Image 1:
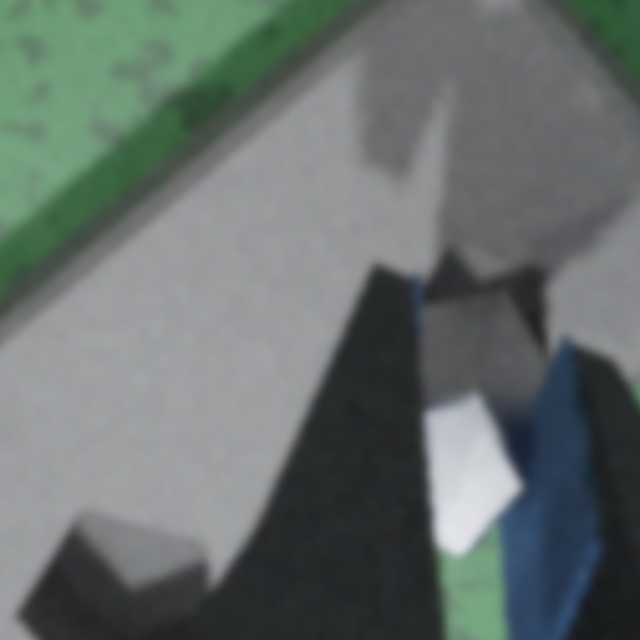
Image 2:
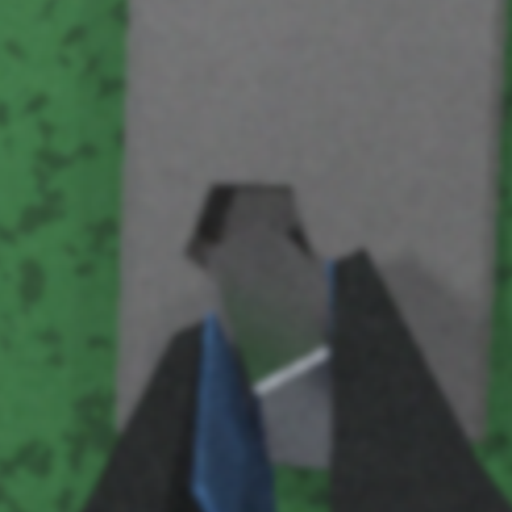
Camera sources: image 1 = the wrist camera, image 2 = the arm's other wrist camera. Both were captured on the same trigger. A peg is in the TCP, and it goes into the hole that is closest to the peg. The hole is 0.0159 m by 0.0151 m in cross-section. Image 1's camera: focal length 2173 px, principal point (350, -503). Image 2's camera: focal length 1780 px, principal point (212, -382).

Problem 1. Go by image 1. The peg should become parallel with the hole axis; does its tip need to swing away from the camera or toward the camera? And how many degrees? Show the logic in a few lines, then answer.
If it were straight, the peg would be seen about 24° from end-on
It's seen about 18° from end-on
Its back end leans 24 - 18 = 6° toward the camera, so its tip points away from the camera
=> toward, 6 degrees

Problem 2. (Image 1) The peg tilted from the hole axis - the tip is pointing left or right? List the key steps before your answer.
Tip at (477, 355)
30 mm back along its center line: (445, 464)
If it were straight, that would be at (478, 510)
The difference has a component of 32.4 px left
At about 11.74 px/mm, that's 32.4 / 11.74 = 2.8 mm
Its back end leans asin(2.8 / 30) = 5° that way, so its tip points right
=> right

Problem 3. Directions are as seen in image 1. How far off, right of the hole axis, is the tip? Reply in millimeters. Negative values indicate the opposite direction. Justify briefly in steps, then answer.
Tip at (477, 355), hole at (480, 320)
Gap along the axis ≈ 9.2 mm
Pushed straight in, it lands at (477, 316)
Its miss has a component of 3.4 px left
Scale that way ≈ 9.7 px/mm
Offset = 3.4 / 9.7 = 0.4 mm
=> -0.4

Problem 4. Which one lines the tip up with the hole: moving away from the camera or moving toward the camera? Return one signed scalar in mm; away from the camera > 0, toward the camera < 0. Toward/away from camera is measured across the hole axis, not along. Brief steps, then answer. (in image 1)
Image 1: tip at (477, 355), hole at (480, 320)
Image 2: tip at (256, 273), hole at (249, 240)
Let g be the gap along the axis, d the offset away from image 1's camera, and s the offset to the right in image 1
s ≈ -0.3 mm
In image 1 it looks 3.2 mm out along the axis: 0.4 g + 0.92 d = 3.2
In image 2 it looks 3.8 mm out along the axis: 0.4 g - 0.66 d + 0.64 s = 3.8
Solving: g = 9.2 mm, d = -0.5 mm
=> +0.5

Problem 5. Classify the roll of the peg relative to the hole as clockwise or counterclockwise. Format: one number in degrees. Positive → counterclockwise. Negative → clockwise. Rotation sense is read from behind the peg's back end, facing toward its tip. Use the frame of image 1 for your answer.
+27

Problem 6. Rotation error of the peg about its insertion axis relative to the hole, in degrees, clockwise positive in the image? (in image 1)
-27
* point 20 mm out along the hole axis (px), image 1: (481, 410)
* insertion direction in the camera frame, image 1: [0.06, -0.04, 1.00]
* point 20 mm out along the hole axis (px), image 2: (254, 314)
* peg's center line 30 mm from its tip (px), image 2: (309, 404)
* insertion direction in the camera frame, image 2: [-0.01, -0.08, 1.00]
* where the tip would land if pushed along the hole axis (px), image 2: (254, 240)

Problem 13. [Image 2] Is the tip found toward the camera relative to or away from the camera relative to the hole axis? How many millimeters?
away, 0.1 mm

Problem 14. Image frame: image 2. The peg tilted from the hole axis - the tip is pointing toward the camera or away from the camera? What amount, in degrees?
toward, 1 degree
